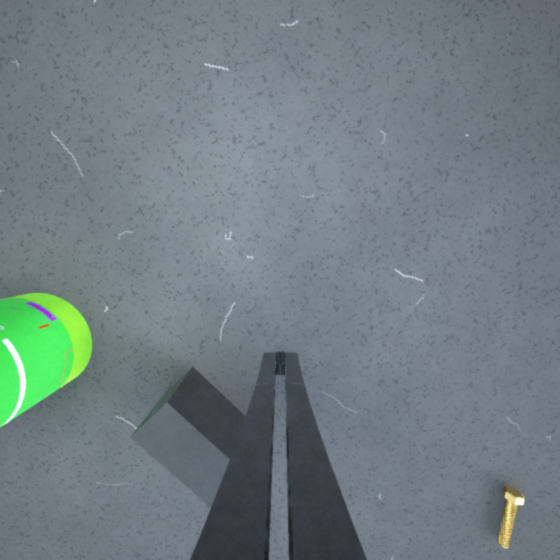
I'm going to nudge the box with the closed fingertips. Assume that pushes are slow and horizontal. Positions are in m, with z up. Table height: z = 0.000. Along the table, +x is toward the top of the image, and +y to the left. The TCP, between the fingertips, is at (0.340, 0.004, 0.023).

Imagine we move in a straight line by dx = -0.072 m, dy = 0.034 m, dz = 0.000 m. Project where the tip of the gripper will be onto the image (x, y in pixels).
(222, 473)

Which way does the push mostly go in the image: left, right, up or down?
down

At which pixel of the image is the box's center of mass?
(206, 435)

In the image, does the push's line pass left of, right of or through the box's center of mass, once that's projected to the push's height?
Right of it

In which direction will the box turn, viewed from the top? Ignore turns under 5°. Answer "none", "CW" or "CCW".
CW
